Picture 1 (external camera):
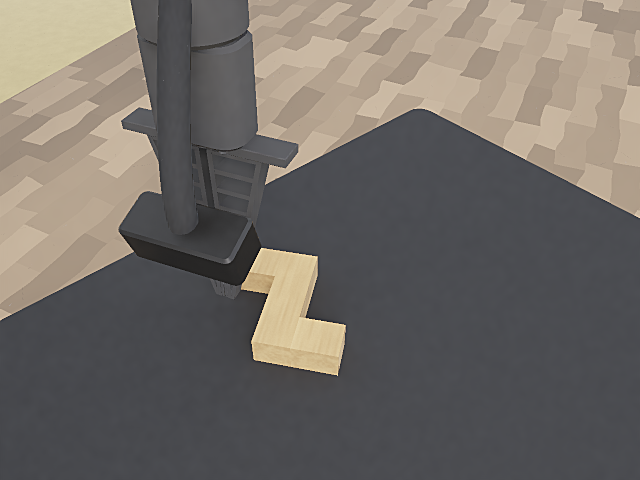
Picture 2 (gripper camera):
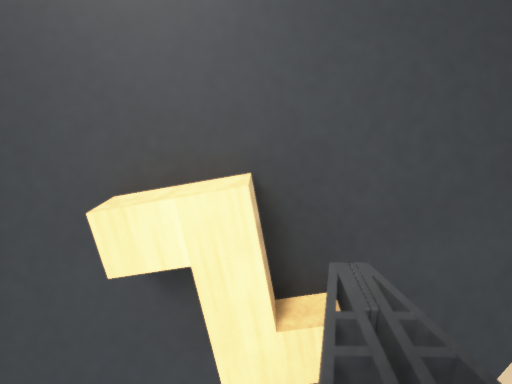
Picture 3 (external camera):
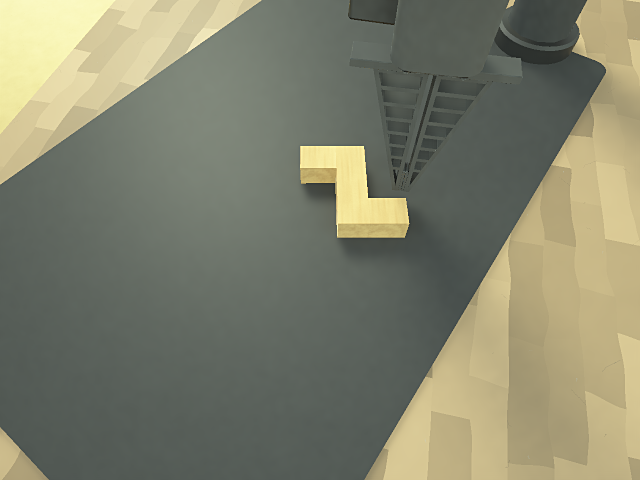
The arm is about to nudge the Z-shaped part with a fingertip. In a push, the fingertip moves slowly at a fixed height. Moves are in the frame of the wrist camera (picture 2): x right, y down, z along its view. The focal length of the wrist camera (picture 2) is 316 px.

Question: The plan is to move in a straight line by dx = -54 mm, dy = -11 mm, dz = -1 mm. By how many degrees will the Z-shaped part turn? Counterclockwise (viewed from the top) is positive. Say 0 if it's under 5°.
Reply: 23
